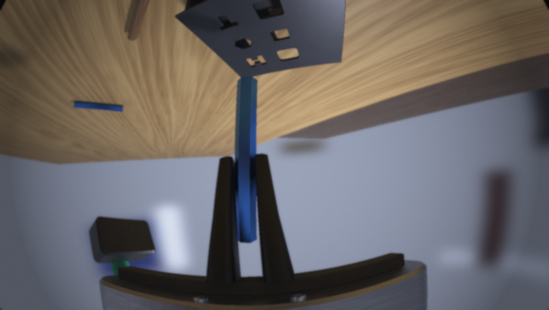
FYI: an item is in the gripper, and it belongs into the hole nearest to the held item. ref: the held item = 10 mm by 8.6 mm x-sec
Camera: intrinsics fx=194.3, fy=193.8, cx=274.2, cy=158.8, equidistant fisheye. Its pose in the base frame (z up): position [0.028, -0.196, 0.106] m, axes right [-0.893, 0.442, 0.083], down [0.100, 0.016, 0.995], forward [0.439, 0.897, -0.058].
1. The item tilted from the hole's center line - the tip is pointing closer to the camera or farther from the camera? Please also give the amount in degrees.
2 degrees closer
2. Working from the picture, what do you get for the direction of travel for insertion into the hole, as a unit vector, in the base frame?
[0.00, 0.00, -1.00]
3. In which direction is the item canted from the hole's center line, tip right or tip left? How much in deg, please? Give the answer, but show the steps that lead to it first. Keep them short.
Tip at (247, 79)
50 mm back along its center line: (245, 183)
If it were straight, that would be at (254, 183)
The difference has a component of 8.8 px left
At about 2.21 px/mm, that's 8.8 / 2.21 = 4.0 mm
Its tail end leans asin(4.0 / 50) = 5° that way, so its tip points right
So: 5 degrees right
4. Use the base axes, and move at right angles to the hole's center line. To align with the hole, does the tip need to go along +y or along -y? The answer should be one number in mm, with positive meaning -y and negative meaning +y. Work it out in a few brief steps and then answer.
Move right ≈ -1.7 mm, along [-0.84, 0.55, 0.00]
Move farther from the camera ≈ 5.5 mm, along [0.55, 0.84, 0.00]
y: -1.7 × 0.55 + 5.5 × 0.84 = 3.7 mm
So: -3.7
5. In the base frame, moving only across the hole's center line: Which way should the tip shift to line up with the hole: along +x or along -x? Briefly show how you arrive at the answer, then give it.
Move right ≈ -1.7 mm, along [-0.84, 0.55, 0.00]
Move farther from the camera ≈ 5.5 mm, along [0.55, 0.84, 0.00]
x: -1.7 × -0.84 + 5.5 × 0.55 = 4.5 mm
So: +x
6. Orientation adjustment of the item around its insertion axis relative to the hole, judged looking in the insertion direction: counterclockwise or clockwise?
counterclockwise
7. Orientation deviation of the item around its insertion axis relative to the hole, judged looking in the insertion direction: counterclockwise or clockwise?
clockwise
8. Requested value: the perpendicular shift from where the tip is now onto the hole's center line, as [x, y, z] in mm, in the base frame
[4.4, 3.7, 0.0]
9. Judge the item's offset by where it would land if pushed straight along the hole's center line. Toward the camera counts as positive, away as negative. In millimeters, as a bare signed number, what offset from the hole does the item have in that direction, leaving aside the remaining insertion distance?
5.5
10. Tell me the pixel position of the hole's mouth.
(243, 44)
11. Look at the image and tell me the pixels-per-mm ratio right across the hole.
1.8
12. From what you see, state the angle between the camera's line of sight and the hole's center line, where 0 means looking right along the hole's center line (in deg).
52
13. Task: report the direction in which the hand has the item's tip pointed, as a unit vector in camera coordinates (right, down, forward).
[0.00, -1.00, 0.03]
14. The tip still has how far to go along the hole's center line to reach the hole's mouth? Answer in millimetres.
27.0 mm
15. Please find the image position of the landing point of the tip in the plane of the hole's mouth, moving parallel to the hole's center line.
(246, 38)
